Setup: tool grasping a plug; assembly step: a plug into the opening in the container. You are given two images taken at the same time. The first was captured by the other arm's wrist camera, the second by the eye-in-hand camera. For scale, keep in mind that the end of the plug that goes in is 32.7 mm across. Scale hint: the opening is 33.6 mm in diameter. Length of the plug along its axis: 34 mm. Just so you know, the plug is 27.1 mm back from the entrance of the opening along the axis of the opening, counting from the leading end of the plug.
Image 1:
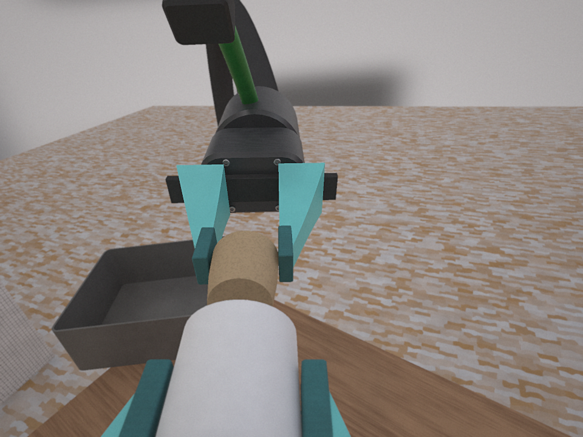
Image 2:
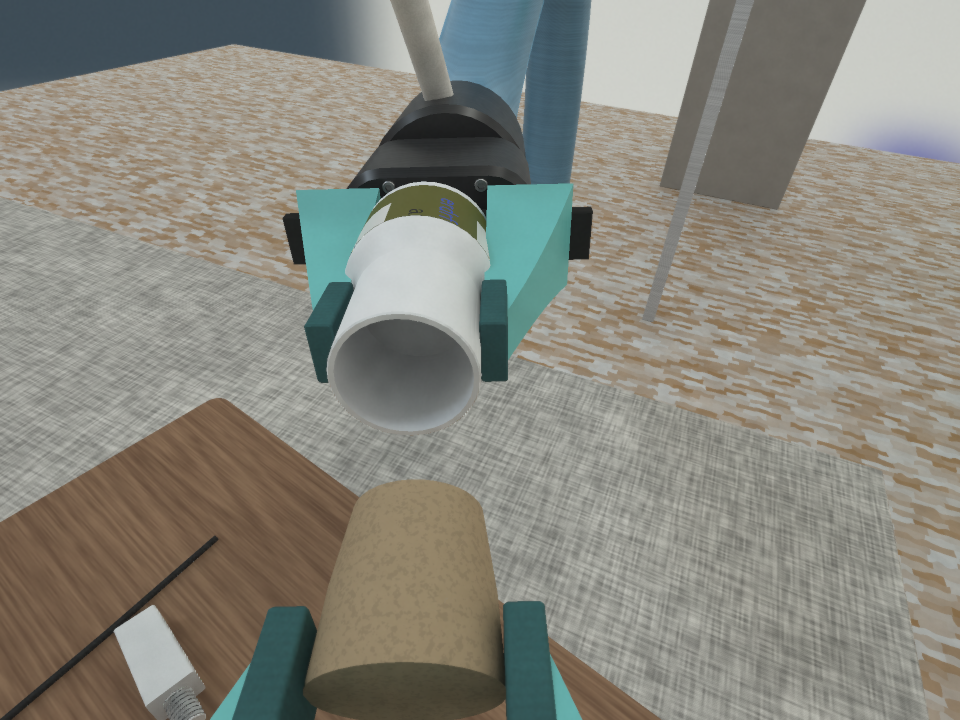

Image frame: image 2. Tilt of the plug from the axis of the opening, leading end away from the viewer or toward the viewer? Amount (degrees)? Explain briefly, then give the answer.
If it were straight, the plug would be seen about 51° from end-on
It's seen about 60° from end-on
Its tail end leans 60 - 51 = 9° away from the viewer, so its leading end points toward the viewer
Final answer: 9° toward

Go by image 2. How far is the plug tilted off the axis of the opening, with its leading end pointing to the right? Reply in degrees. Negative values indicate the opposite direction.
-3

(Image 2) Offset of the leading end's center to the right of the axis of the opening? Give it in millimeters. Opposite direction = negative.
7.7

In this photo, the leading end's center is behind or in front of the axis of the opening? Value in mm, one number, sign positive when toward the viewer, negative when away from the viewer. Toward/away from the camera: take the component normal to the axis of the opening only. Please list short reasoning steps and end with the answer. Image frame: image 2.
Image 2: leading end at [418, 516], opening at [404, 379]
Image 1: leading end at [240, 304], opening at [241, 335]
Let g be the gap along the axis, d the offset away from image 2's camera, and s the offset to the right in image 2
s ≈ 7.7 mm
In image 2 it looks 28.8 mm out along the axis: 0.61 g + 0.79 d - 0.04 s = 28.8
In image 1 it looks 12.6 mm out along the axis: 0.83 g - 0.53 d - 0.2 s = 12.6
Solving: g = 27.2 mm, d = 15.9 mm
Final answer: -15.9
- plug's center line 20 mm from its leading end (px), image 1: [243, 276]
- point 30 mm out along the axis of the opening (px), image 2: [387, 471]
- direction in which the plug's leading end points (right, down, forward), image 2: [-0.02, -0.69, 0.72]
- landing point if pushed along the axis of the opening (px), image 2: [428, 431]
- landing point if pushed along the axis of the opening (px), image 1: [233, 363]
